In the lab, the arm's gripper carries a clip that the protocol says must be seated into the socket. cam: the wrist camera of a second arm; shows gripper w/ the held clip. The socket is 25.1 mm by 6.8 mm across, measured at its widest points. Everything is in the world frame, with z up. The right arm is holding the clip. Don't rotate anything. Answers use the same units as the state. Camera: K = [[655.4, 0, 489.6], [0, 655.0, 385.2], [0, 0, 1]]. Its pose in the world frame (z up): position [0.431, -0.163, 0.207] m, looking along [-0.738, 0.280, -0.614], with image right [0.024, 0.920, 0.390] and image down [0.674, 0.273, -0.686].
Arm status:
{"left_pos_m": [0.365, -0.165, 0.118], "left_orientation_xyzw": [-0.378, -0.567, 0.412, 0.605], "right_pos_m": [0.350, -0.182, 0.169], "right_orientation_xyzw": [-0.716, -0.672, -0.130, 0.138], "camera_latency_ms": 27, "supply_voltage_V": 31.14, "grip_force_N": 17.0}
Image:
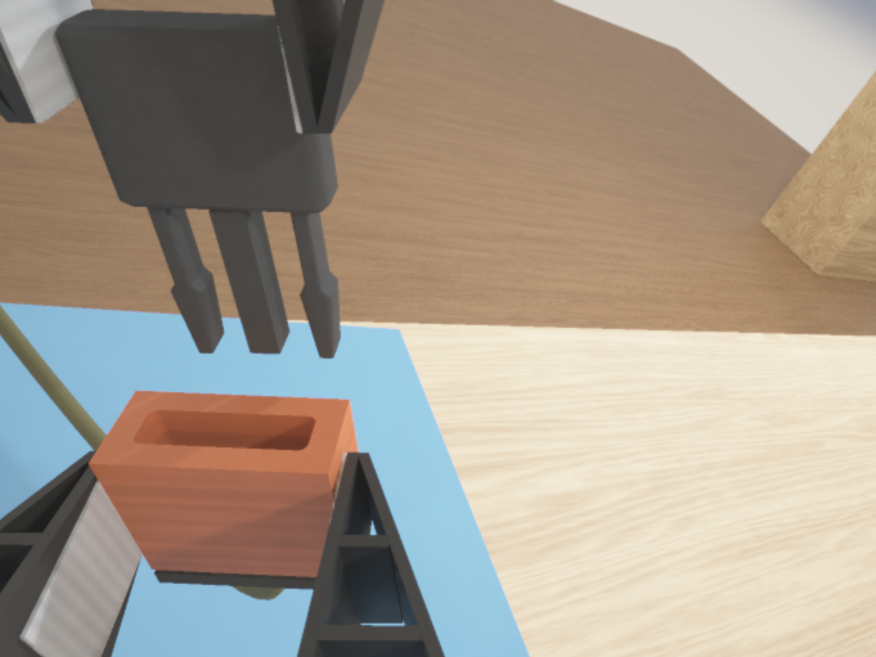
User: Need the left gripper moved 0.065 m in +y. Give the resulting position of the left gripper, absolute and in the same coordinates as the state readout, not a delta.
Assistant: [0.365, -0.100, 0.118]

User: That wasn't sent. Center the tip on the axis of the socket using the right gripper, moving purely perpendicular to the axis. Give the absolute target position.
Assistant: [0.367, -0.185, 0.168]
